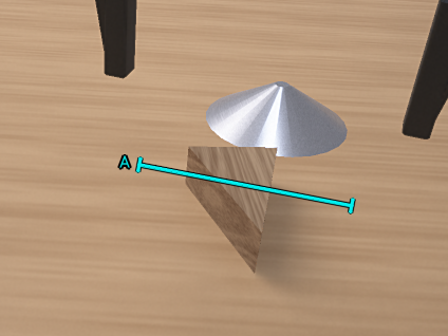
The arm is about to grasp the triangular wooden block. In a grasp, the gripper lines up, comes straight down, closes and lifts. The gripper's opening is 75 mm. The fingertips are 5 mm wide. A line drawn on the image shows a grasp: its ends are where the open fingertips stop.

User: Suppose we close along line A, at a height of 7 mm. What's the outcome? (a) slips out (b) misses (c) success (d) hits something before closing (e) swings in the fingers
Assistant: c
